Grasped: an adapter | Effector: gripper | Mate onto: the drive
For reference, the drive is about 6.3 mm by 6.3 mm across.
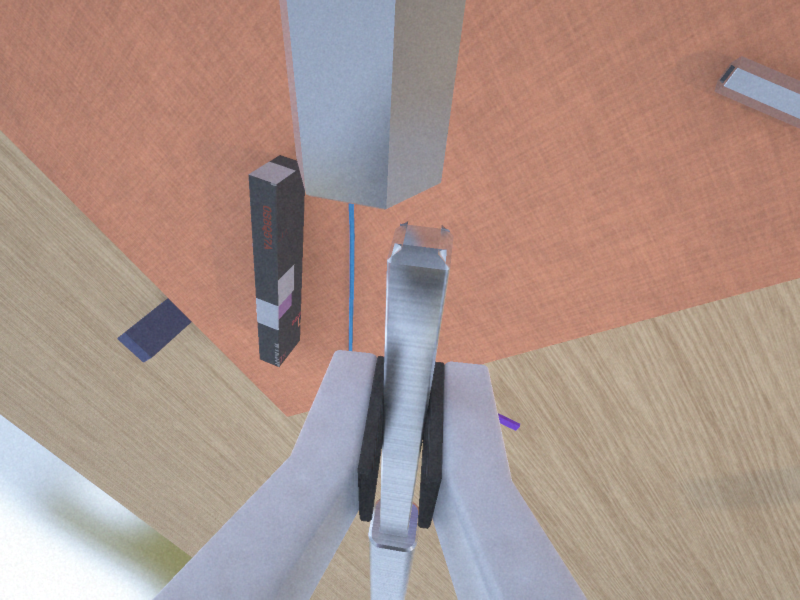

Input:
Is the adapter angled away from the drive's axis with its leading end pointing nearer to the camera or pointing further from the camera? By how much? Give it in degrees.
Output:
Nearer, 1°
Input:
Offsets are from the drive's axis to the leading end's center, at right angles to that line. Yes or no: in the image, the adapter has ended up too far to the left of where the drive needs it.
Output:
Yes
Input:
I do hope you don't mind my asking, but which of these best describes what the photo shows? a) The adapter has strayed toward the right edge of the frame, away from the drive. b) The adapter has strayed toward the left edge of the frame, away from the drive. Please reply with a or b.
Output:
b
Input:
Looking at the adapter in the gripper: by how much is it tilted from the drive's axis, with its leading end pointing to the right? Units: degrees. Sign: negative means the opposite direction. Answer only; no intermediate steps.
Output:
-1
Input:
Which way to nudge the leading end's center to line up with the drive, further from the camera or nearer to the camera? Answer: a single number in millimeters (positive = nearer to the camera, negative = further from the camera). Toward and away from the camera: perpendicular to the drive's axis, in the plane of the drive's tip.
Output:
3.2
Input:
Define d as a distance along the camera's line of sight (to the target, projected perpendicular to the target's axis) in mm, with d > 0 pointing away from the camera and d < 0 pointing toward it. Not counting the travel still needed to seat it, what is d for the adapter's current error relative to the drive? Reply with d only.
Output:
3.2
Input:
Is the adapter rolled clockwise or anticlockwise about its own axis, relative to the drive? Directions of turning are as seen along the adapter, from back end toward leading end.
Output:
Clockwise
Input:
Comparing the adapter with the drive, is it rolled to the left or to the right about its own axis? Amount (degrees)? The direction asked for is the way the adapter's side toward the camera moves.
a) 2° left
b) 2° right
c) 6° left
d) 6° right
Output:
c
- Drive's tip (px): [422, 236]
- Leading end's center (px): [367, 172]
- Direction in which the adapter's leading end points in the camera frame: [-0.06, 0.72, 0.69]
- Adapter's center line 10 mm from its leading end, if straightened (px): [365, 59]
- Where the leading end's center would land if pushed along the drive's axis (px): [367, 216]
